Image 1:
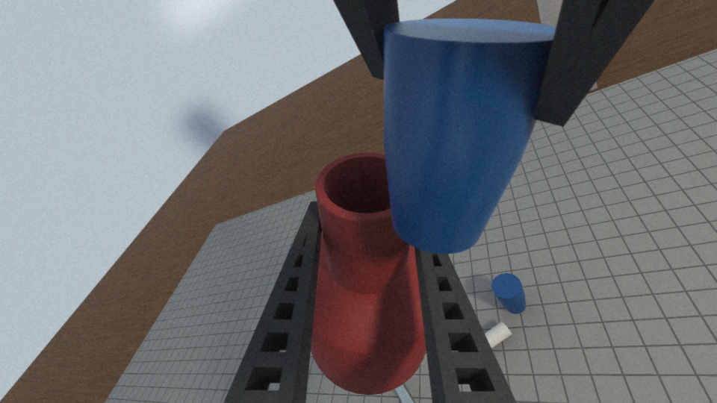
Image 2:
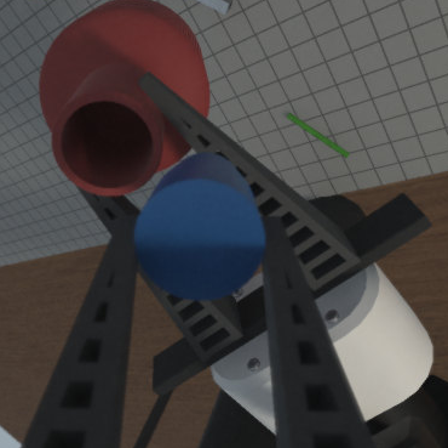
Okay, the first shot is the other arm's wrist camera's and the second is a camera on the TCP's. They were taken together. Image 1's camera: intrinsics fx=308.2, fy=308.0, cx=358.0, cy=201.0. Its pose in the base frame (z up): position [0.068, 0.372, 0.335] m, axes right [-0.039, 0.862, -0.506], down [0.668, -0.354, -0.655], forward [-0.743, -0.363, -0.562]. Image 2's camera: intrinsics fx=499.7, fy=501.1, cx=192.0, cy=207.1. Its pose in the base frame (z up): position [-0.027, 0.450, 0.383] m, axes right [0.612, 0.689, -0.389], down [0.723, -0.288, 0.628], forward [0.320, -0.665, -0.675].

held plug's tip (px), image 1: (435,222)
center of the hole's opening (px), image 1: (366,182)
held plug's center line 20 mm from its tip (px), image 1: (449,144)
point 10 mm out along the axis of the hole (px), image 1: (366,156)
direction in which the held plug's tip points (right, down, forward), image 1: [0.01, 0.81, 0.59]
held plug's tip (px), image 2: (205,187)
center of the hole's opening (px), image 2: (107,146)
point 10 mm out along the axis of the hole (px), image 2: (102,158)
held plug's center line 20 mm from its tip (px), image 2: (202,210)
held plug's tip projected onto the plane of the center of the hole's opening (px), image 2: (204,175)
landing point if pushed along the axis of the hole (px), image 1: (430,246)

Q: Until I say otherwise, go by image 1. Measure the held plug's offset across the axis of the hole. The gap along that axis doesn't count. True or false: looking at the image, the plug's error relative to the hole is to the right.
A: True

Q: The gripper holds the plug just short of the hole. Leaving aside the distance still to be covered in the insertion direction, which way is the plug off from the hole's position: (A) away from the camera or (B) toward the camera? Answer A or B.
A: B

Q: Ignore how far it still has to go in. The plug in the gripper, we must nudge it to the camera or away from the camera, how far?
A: Away from the camera, 22.7 mm.

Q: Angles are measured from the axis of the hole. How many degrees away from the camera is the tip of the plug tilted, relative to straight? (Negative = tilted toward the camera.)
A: -9°

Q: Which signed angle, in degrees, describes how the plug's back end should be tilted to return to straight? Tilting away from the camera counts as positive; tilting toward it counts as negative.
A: -9°

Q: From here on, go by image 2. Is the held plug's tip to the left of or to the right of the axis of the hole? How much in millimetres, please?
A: 29.2 mm right

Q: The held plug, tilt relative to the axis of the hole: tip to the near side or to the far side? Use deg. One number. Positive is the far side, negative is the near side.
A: +7

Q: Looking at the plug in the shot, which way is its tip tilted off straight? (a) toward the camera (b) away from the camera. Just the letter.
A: b
